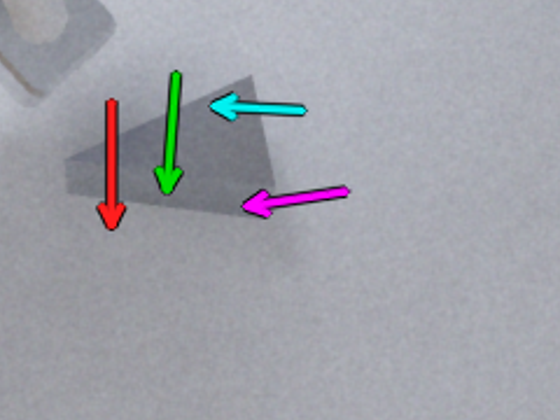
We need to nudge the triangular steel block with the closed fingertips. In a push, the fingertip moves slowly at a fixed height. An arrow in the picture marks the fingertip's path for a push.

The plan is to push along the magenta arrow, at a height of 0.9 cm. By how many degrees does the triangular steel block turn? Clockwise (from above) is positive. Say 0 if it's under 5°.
28
